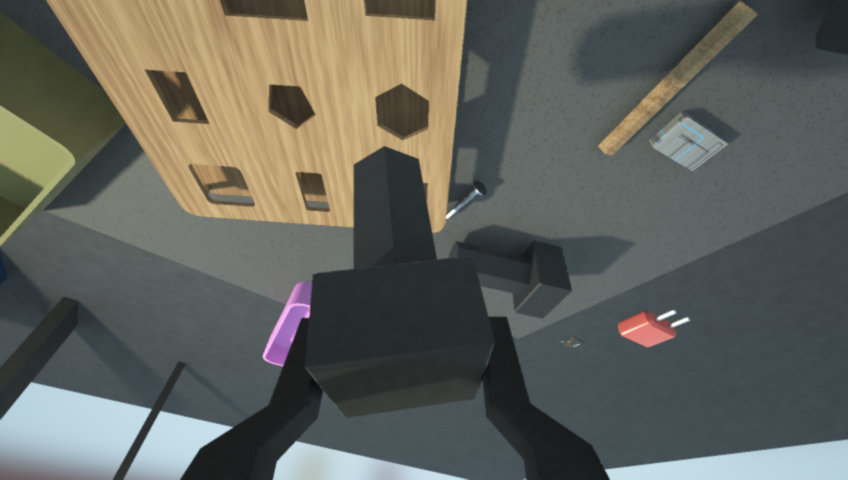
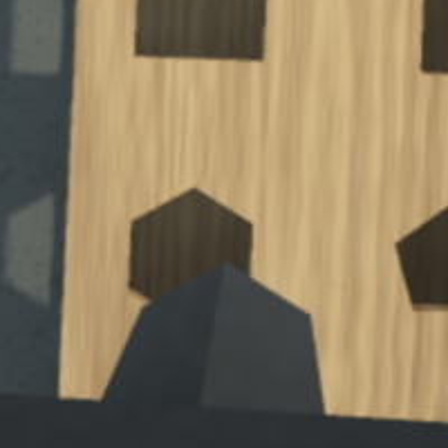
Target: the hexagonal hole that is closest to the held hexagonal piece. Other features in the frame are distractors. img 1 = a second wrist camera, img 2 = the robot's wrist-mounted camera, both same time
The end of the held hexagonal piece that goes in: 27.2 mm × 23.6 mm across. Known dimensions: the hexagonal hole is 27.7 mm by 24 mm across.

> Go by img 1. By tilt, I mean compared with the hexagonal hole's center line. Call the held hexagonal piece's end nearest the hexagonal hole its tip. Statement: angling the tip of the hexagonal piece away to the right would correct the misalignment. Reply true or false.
true

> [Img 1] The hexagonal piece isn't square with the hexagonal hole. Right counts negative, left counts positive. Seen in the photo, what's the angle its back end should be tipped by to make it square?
12°

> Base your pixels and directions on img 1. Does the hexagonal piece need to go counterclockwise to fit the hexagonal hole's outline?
No

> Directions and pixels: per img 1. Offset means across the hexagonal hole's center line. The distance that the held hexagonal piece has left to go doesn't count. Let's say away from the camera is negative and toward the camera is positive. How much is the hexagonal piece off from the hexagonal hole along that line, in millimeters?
-1.3 mm

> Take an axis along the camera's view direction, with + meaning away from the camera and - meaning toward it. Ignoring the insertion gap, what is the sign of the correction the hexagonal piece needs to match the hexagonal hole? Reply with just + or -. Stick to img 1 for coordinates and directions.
-

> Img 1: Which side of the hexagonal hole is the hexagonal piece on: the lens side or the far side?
the far side
